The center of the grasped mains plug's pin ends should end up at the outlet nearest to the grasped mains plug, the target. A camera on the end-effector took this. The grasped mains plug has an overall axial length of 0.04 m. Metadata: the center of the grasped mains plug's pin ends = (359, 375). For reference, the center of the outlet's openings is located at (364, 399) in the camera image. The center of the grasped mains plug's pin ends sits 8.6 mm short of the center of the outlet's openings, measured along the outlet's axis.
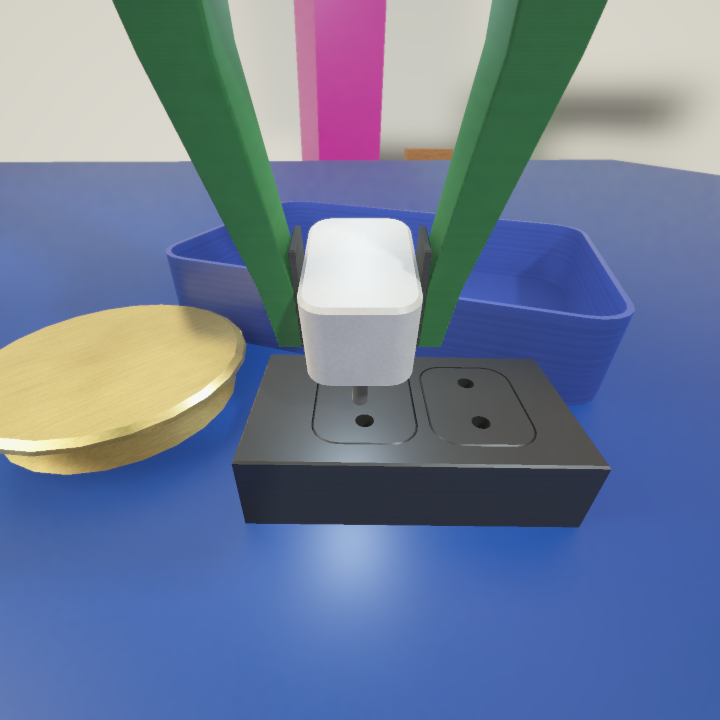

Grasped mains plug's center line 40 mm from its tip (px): (359, 256)
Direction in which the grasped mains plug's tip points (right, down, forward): [0.00, 0.69, 0.72]
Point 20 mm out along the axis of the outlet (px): (366, 344)
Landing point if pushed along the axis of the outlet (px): (359, 397)
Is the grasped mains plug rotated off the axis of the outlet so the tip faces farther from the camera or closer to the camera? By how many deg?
Farther, 13 degrees
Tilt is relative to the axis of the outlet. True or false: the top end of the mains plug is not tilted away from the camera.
True
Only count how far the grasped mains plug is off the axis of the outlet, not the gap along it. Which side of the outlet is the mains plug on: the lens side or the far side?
the far side
